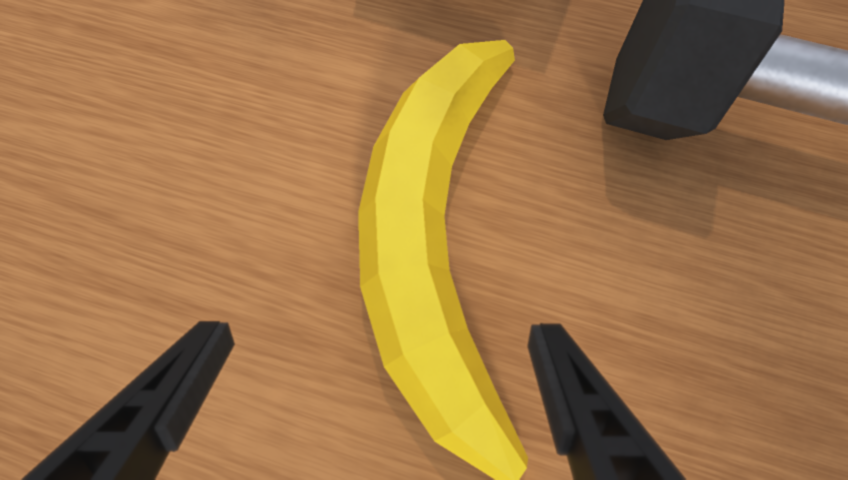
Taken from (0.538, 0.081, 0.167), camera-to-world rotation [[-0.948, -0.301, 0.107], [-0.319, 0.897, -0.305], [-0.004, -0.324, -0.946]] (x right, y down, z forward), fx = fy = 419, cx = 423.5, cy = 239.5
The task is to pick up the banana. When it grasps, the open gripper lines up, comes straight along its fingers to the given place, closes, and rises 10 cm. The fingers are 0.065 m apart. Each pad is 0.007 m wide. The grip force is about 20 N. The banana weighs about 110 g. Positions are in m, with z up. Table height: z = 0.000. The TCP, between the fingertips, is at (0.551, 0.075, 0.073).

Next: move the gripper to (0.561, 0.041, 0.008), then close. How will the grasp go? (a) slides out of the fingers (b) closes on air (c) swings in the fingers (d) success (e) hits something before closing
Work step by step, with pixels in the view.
Open fingertips: (319, 261) and (485, 262)
Their height above the table: 0.008 m
Way in: clear.
The fingers overlap it by 0.035 m from their tips.
Width at the pads: 0.035 m
Once gripped, the pads press on it about 15° from head-on.
Weight: about 110 g
Center of mass: (428, 216)
The pads can hold that.
Answer: d
